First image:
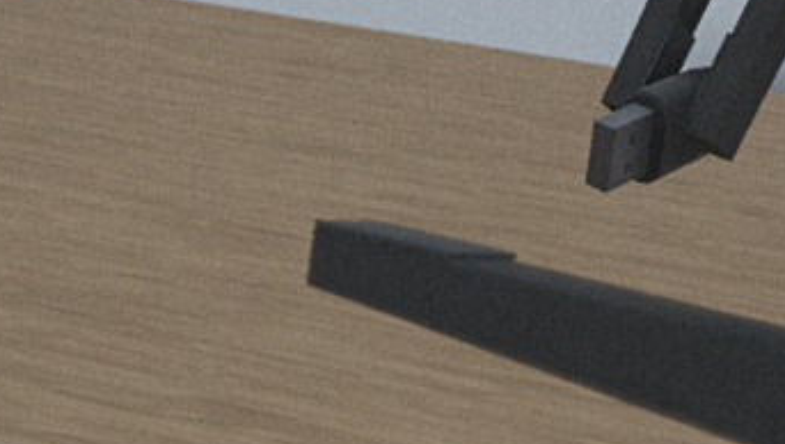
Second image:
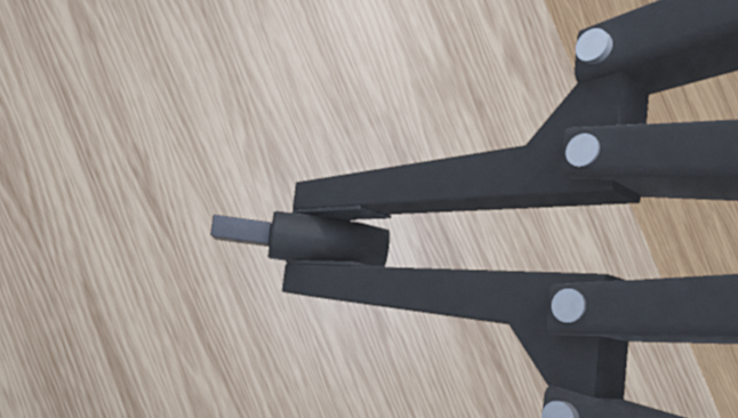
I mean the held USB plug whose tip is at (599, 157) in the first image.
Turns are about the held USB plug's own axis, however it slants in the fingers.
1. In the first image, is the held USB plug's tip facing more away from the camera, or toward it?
toward
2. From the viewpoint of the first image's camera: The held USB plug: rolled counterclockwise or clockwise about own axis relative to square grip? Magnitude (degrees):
clockwise, 3°
